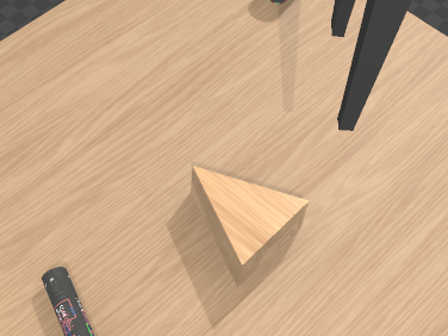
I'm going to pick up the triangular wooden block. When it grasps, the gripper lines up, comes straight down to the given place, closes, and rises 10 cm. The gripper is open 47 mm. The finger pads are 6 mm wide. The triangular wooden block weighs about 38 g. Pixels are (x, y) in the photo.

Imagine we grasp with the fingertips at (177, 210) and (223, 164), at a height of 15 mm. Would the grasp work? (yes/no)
yes
